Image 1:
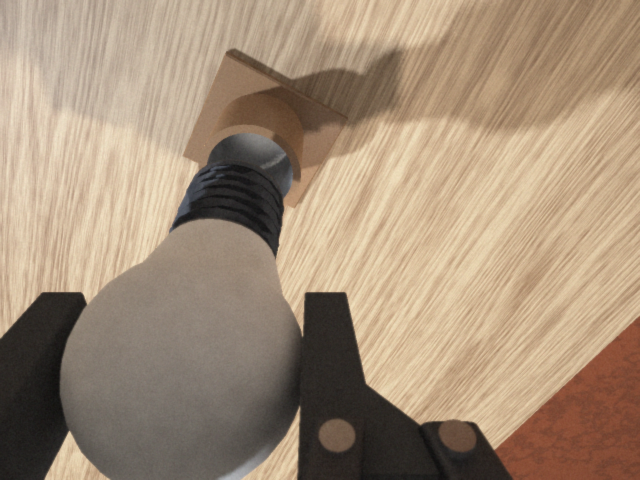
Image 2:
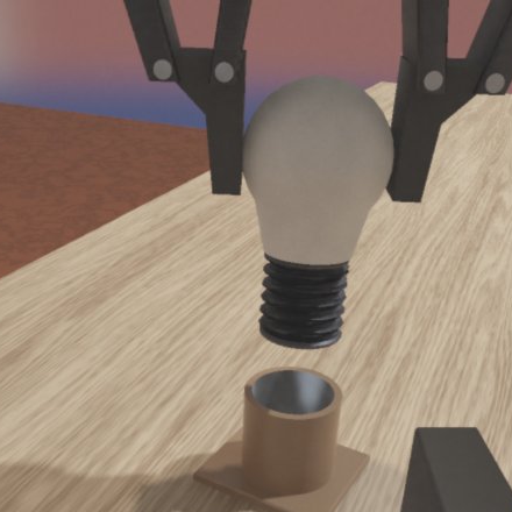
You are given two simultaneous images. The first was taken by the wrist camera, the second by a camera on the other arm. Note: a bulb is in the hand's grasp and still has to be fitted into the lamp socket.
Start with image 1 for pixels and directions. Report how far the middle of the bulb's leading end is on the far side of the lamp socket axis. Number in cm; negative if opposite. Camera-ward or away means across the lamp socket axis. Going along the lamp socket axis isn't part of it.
-0.4

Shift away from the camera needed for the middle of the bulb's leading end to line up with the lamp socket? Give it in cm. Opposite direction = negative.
0.4

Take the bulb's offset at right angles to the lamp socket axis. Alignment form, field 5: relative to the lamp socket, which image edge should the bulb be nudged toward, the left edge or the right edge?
Right edge

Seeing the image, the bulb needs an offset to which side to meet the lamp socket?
The right

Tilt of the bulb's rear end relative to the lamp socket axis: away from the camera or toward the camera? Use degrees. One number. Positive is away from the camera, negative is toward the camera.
6

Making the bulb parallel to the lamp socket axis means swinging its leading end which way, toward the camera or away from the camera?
Away
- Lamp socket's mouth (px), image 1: (249, 173)
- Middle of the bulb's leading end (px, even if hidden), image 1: (237, 198)
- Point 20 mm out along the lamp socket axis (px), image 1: (241, 205)
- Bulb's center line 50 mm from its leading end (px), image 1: (195, 352)
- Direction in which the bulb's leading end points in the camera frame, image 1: [0.02, -0.64, 0.76]
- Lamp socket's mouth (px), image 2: (293, 391)
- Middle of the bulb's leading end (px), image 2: (299, 334)
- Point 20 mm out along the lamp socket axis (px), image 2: (297, 337)
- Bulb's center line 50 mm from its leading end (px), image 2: (315, 168)
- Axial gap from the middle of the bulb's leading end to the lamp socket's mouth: 2.3 cm
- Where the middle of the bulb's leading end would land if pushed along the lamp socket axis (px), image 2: (294, 398)
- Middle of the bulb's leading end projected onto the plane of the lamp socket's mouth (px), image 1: (248, 161)
